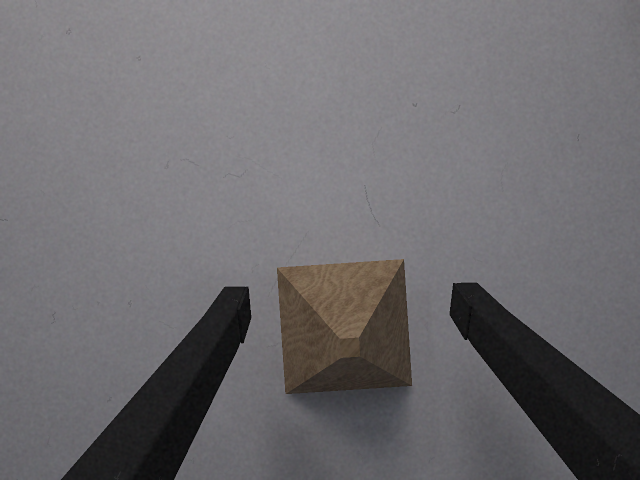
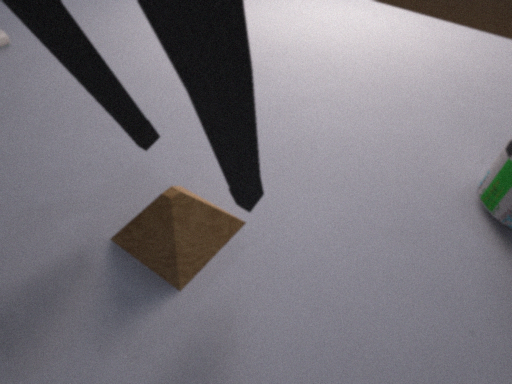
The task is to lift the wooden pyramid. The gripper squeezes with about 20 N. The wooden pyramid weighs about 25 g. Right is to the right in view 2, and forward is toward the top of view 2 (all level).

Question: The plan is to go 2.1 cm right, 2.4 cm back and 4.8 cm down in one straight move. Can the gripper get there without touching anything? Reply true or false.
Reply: false
